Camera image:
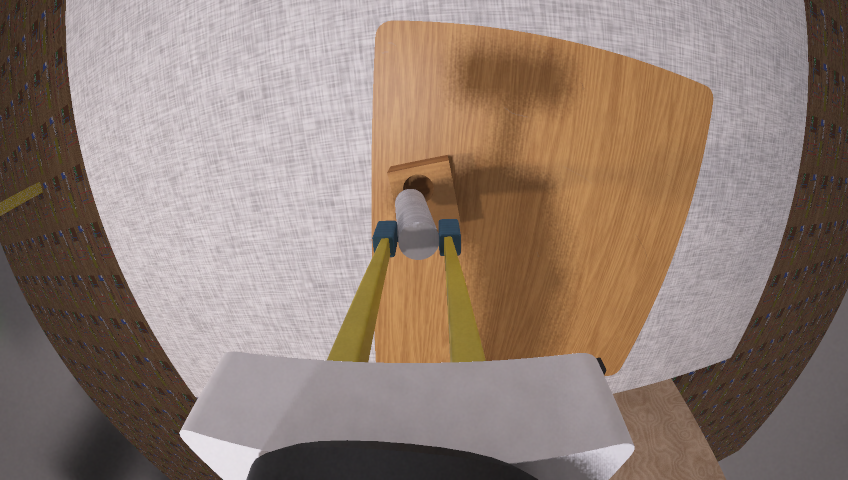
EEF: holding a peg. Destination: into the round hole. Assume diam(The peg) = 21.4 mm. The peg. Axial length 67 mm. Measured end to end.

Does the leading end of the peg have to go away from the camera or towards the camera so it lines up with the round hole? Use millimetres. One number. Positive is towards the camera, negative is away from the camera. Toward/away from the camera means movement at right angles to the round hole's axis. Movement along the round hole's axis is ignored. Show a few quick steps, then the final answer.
Tip at (410, 203), round hole at (418, 189)
Gap along the axis ≈ 22.5 mm
Pushed straight in, it lands at (412, 193)
Its miss has a component of 5.2 px away from the camera
Scale that way ≈ 1.25 px/mm
Offset = 5.2 / 1.25 = 4.2 mm
Answer: 4.2

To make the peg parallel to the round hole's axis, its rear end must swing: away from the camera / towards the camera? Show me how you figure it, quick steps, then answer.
Tip at (410, 203)
50 mm back along its center line: (416, 229)
If it were straight, that would be at (405, 234)
The difference has a component of 5.9 px towards the camera
At about 1.61 px/mm, that's 5.9 / 1.61 = 3.7 mm
Its rear end leans asin(3.7 / 50) = 4° that way, so its tip points away from the camera
Answer: Away

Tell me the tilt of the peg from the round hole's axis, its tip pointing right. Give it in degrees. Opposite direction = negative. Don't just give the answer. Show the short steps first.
Tip at (410, 203)
50 mm back along its center line: (416, 229)
If it were straight, that would be at (405, 234)
The difference has a component of 10.5 px right
At about 1.78 px/mm, that's 10.5 / 1.78 = 5.9 mm
Its rear end leans asin(5.9 / 50) = 7° that way, so its tip points left
Answer: -7

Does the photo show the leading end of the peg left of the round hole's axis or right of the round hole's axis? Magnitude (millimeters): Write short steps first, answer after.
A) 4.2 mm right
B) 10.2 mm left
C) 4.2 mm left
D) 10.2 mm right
Tip at (410, 203), round hole at (418, 189)
Gap along the axis ≈ 22.5 mm
Pushed straight in, it lands at (412, 193)
Its miss has a component of 5.6 px left
Scale that way ≈ 1.32 px/mm
Offset = 5.6 / 1.32 = 4.2 mm
Answer: C

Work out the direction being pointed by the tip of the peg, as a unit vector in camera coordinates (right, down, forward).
[-0.10, -0.39, 0.92]

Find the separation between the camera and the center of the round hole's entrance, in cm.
25.4 cm

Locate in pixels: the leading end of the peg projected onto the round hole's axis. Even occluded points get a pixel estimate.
(417, 199)
